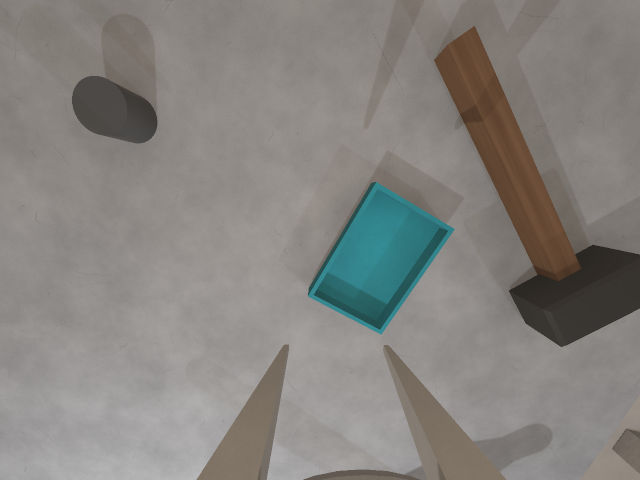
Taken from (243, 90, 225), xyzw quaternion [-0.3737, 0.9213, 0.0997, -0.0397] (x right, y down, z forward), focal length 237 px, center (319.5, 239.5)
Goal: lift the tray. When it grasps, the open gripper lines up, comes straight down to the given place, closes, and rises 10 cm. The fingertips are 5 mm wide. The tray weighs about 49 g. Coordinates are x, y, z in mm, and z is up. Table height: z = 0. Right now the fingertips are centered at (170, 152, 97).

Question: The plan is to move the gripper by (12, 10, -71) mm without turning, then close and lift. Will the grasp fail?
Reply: Yes.

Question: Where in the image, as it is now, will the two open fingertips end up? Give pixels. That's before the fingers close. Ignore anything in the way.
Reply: (281, 294) and (345, 295)
